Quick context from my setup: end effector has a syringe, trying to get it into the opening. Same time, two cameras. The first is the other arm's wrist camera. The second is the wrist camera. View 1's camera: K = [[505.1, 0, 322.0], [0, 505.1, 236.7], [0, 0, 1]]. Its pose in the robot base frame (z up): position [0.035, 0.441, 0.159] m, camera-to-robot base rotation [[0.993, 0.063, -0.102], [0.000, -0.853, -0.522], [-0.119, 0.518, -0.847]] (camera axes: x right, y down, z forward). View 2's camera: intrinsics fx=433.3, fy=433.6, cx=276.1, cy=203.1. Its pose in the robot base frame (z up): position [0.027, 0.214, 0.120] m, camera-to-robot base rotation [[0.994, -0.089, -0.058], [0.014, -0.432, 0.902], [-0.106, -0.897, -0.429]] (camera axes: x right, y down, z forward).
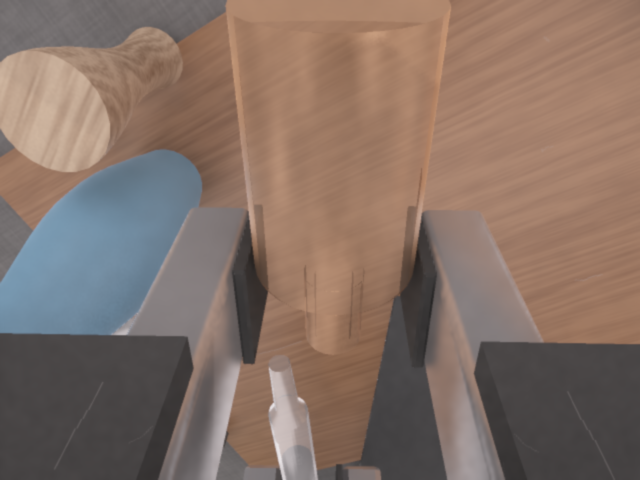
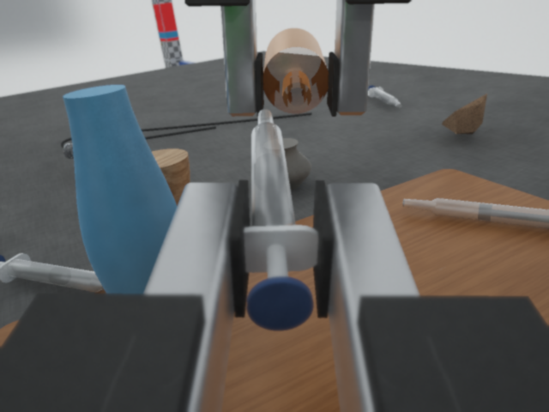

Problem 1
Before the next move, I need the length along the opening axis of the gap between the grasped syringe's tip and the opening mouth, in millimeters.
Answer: 13 mm

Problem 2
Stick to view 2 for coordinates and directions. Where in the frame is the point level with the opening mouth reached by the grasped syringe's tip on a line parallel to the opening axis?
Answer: (266, 103)

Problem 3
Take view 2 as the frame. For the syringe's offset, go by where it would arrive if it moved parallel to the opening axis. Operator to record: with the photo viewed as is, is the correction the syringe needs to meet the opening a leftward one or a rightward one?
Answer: Rightward

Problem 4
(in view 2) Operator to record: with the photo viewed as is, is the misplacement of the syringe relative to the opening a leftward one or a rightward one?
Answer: Leftward

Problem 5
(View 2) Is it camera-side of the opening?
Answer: No.

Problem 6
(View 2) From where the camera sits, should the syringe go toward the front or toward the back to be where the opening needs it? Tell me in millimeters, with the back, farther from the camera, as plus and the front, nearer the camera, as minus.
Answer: -3 mm

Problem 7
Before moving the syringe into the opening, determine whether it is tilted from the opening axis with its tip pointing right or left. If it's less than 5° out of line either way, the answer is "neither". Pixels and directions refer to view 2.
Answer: neither

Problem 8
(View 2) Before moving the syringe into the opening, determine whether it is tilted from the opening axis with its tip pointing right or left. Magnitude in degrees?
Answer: Left, 3.6°

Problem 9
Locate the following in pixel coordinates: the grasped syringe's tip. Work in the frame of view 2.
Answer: (265, 115)

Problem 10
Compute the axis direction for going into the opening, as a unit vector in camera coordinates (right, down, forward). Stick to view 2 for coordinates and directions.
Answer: [0.01, -0.53, 0.85]

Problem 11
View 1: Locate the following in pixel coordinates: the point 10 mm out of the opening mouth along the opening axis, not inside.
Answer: (332, 365)

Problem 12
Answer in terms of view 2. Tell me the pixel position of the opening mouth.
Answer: (297, 96)

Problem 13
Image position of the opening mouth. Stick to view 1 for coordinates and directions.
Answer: (333, 333)

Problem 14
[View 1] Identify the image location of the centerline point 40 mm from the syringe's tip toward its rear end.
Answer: (297, 461)

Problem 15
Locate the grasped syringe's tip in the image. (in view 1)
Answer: (279, 363)

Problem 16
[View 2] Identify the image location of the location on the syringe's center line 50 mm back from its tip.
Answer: (270, 187)

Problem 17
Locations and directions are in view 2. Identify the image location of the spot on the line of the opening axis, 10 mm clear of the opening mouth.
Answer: (298, 106)

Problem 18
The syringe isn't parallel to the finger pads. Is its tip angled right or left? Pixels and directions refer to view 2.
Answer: Left

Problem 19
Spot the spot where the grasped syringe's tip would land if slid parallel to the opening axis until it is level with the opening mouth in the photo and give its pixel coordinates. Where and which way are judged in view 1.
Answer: (275, 322)

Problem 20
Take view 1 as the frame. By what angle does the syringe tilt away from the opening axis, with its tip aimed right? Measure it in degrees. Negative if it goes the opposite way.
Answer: -3.6

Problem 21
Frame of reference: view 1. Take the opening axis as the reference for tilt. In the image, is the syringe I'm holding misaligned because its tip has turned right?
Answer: No
